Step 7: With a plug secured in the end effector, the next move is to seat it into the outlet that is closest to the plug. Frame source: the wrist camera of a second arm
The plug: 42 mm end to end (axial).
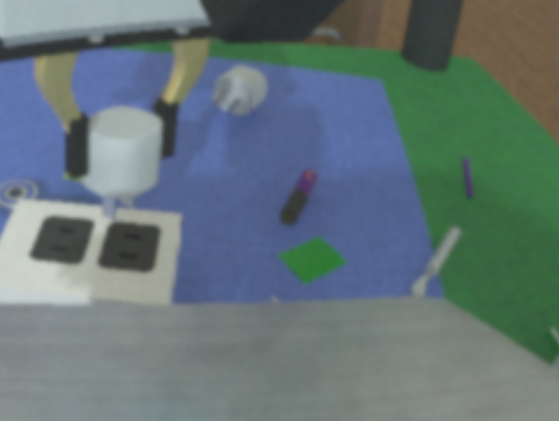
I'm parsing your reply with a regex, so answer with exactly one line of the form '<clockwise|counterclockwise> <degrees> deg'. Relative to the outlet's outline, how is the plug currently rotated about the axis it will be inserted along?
clockwise 30 deg
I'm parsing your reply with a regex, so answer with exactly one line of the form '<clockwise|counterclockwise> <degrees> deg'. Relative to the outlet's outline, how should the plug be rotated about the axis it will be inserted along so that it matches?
counterclockwise 30 deg
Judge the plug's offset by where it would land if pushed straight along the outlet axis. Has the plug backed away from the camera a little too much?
No
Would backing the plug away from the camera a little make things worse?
No
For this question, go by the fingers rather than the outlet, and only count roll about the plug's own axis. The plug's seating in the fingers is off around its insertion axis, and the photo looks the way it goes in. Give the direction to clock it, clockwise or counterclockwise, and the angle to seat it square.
clockwise, 23°
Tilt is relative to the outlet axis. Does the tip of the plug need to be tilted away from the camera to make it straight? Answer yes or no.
yes
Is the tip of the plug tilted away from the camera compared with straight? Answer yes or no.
no
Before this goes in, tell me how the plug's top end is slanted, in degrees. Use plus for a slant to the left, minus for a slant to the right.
-4°
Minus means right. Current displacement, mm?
4.7 mm
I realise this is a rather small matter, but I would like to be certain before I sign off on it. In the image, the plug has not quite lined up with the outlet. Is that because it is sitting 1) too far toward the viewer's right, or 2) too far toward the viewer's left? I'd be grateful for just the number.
2
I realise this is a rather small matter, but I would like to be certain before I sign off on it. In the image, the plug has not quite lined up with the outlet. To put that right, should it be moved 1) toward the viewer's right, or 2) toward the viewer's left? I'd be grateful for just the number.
1
